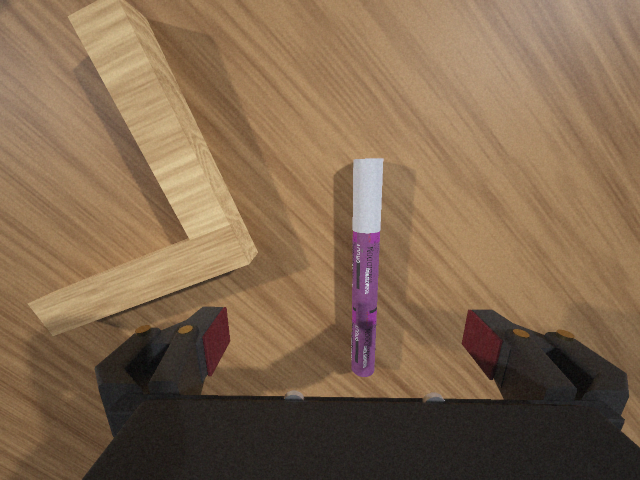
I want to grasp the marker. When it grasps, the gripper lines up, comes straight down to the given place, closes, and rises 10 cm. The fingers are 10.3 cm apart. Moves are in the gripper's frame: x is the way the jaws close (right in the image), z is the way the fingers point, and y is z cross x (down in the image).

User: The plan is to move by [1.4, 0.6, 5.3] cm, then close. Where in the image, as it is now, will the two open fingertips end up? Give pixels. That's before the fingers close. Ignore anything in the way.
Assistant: [280, 282] and [440, 284]

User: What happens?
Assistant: It's held firmly, and lifts cleanly.

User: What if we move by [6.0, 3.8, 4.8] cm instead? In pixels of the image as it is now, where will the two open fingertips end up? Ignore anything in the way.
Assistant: [350, 330] and [506, 332]
